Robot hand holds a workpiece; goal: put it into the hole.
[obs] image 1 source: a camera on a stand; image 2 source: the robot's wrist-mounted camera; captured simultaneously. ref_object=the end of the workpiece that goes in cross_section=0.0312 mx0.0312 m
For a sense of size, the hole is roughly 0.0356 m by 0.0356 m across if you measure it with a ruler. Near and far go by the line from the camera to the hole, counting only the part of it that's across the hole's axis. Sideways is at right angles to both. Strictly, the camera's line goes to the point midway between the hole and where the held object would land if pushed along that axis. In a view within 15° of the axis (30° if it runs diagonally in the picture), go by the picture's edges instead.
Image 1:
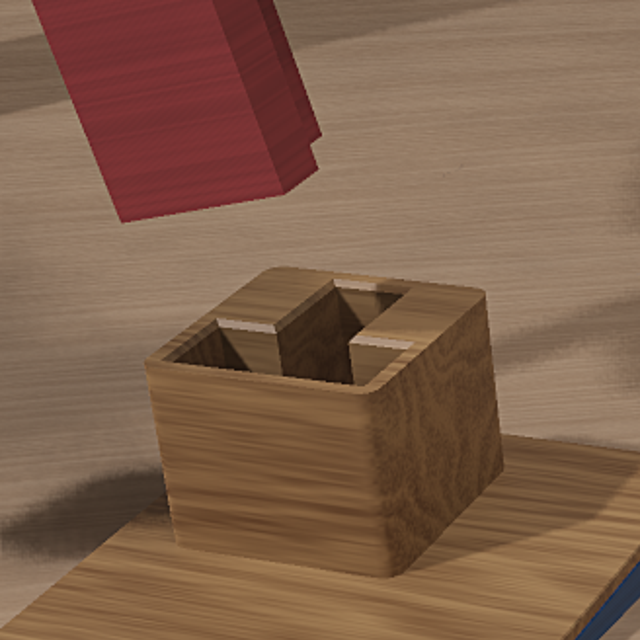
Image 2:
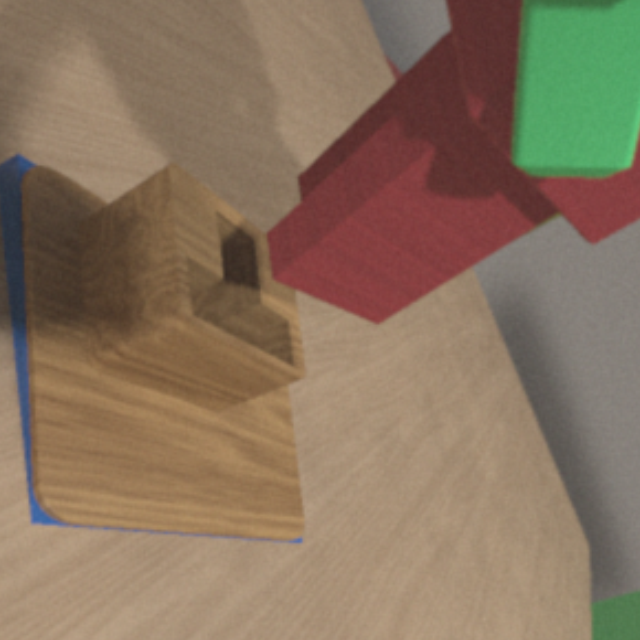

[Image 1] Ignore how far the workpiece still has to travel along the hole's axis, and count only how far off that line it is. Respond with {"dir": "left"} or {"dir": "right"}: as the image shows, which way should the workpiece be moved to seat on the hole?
{"dir": "right"}
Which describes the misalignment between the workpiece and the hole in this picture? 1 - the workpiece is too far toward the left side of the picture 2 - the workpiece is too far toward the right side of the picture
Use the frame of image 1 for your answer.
1
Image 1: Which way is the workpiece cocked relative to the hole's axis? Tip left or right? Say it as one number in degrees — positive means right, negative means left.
+12
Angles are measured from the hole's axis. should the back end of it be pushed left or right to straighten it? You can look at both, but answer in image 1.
right
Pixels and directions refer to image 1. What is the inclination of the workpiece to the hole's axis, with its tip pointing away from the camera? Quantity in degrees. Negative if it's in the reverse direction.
-7
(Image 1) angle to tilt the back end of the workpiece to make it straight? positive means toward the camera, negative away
+7°
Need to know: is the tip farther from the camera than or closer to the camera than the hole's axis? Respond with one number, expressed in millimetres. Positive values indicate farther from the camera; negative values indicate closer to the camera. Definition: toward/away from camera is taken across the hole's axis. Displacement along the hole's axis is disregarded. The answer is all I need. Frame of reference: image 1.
-1.4
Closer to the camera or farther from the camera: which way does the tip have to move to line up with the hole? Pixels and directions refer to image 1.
Farther
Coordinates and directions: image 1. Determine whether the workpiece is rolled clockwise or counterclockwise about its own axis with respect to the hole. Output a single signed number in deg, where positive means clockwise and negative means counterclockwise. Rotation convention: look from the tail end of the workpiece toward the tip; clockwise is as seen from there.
-1
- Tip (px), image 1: (251, 173)
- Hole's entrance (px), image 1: (318, 326)
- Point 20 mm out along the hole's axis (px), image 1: (302, 214)
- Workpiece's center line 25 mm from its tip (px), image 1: (195, 25)
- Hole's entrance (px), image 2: (245, 281)
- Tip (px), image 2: (321, 244)
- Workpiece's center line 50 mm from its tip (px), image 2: (493, 105)
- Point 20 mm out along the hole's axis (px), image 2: (304, 252)
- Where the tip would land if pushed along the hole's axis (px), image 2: (232, 289)
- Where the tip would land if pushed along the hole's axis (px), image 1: (276, 335)
